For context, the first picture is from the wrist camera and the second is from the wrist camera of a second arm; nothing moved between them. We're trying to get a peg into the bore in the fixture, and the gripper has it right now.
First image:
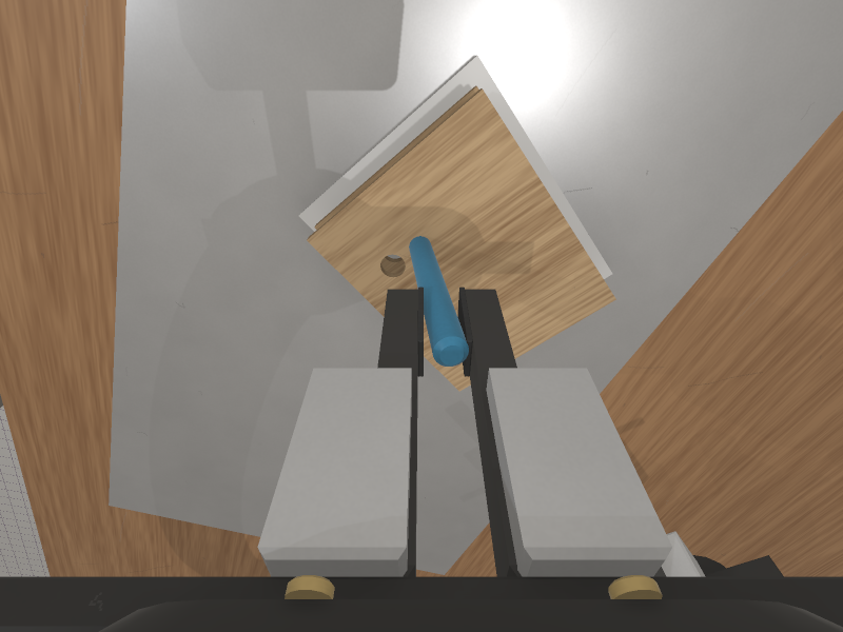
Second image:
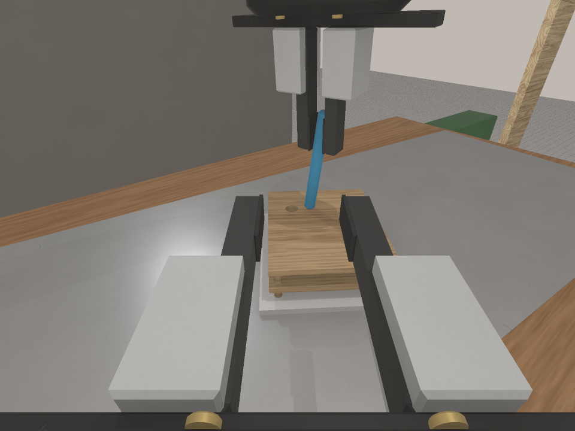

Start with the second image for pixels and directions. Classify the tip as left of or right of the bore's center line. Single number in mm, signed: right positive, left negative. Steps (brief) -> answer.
Tip at (309, 207), bore at (291, 208)
Gap along the axis ≈ 0.4 mm
Pushed straight in, it lands at (309, 207)
Its miss has a component of 17.6 px right
Scale that way ≈ 1.32 px/mm
Offset = 17.6 / 1.32 = 13.3 mm
Answer: 13.3

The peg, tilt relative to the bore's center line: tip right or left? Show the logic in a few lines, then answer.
Tip at (309, 207)
50 mm back along its center line: (319, 144)
If it were straight, that would be at (311, 143)
The difference has a component of 7.8 px right
At about 1.5 px/mm, that's 7.8 / 1.5 = 5.2 mm
Its back end leans asin(5.2 / 50) = 6° that way, so its tip points left
Answer: left

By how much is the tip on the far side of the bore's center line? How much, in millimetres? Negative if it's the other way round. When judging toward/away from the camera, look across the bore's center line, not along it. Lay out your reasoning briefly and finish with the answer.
The second image: tip at (309, 207), bore at (291, 208)
The first image: tip at (419, 245), bore at (392, 266)
Let g be the gap along the axis, d the offset away from the second image's camera, and s the offset to the right in the second image
s ≈ 13.3 mm
In the second image it looks 0.9 mm out along the axis: 0.85 g + 0.52 d - 0.02 s = 0.9
In the first image it looks -8.7 mm out along the axis: 0.43 g - 0.68 d - 0.59 s = -8.7
Solving: g = 0.4 mm, d = 1.5 mm
Answer: 1.5
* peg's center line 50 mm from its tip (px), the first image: (438, 308)
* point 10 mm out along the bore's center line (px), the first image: (391, 277)
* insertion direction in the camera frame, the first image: [-0.01, -0.53, 0.85]
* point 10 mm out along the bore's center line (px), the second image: (291, 197)
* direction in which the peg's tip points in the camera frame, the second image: [-0.10, 0.83, 0.55]
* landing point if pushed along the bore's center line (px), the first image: (419, 245)
